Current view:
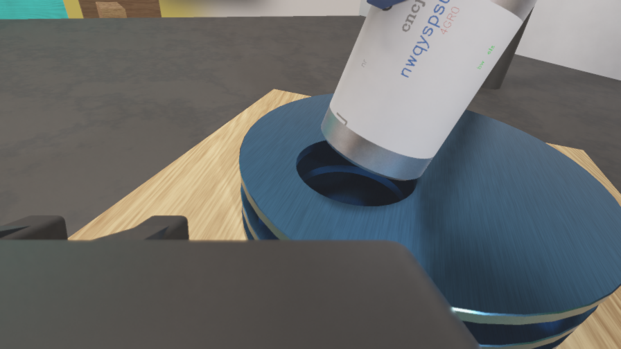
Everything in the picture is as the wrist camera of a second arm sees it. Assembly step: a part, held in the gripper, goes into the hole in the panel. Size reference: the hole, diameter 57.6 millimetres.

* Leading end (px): [370, 149]
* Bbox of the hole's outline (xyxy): [295, 138, 416, 206]
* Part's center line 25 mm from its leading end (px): [395, 102]
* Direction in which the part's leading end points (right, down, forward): [-0.35, 0.79, 0.50]
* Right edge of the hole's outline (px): [416, 179]
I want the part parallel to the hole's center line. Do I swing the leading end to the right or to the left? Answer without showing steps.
Right
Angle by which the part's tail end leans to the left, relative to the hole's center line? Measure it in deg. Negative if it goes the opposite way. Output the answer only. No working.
-15
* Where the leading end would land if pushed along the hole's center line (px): [367, 161]
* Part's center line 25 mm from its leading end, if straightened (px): [381, 99]
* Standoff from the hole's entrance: 6.9 mm
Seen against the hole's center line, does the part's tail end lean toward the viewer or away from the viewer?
Away
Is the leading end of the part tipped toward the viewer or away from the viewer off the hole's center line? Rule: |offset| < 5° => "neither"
Toward
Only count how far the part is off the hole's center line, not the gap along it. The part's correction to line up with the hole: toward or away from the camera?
Toward
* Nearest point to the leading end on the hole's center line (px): [358, 154]
